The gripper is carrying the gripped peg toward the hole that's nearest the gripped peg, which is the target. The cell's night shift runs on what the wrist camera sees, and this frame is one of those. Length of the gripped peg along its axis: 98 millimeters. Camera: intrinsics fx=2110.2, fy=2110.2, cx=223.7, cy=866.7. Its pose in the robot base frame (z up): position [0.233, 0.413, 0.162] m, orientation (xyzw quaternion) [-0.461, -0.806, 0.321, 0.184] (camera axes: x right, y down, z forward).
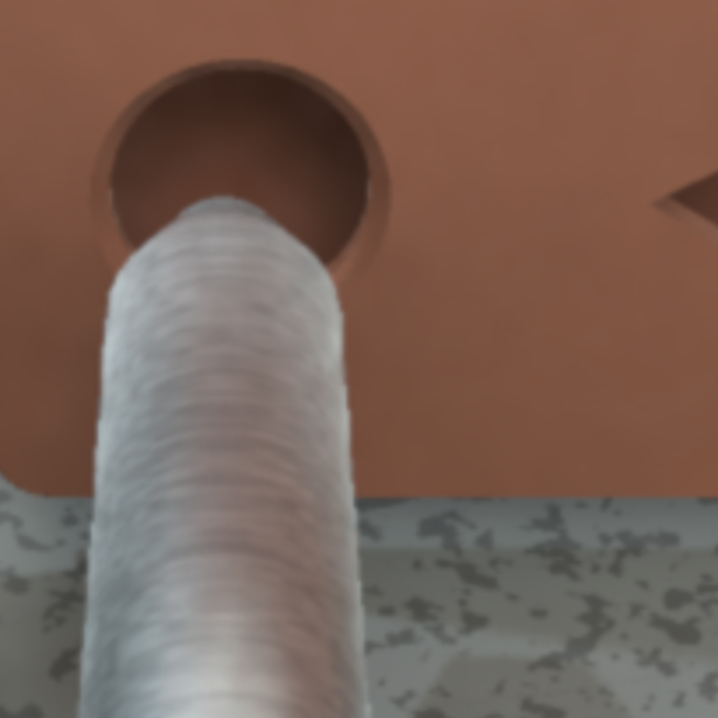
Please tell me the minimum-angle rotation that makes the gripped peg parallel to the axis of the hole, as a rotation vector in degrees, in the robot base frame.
[0, 0, 0]
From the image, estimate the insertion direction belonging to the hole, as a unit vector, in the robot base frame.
[-0.86, -0.51, 0.00]
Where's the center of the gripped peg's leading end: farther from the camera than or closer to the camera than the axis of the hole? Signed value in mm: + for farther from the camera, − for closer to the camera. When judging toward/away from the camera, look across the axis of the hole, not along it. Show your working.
Tip at (223, 251), hole at (240, 204)
Gap along the axis ≈ 10.3 mm
Pushed straight in, it lands at (223, 200)
Its miss has a component of 4.1 px closer to the camera
Scale that way ≈ 8.68 px/mm
Offset = 4.1 / 8.68 = 0.5 mm
Final answer: -0.5
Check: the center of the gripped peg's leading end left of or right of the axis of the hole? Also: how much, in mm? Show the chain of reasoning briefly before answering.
Tip at (223, 251), hole at (240, 204)
Gap along the axis ≈ 10.3 mm
Pushed straight in, it lands at (223, 200)
Its miss has a component of 16.8 px left
Scale that way ≈ 9.47 px/mm
Offset = 16.8 / 9.47 = 1.8 mm
Final answer: left, 1.8 mm
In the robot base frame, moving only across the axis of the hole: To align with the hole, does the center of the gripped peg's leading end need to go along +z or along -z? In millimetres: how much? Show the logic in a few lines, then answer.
Move right ≈ 1.8 mm, along [-0.51, 0.86, 0.01]
Move farther from the camera ≈ 0.5 mm, along [0.00, 0.01, -1.00]
z: 1.8 × 0.01 + 0.5 × -1.0 = -0.5 mm
Final answer: -z, 0.5 mm
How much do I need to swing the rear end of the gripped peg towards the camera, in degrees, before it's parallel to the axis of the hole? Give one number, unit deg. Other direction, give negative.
0
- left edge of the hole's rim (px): (109, 204)
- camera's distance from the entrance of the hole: 23.4 cm
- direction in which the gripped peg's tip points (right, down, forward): [0.00, -0.73, 0.69]
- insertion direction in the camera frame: [0.00, -0.73, 0.69]
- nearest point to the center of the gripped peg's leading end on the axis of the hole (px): (240, 255)
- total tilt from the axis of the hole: 0 degrees
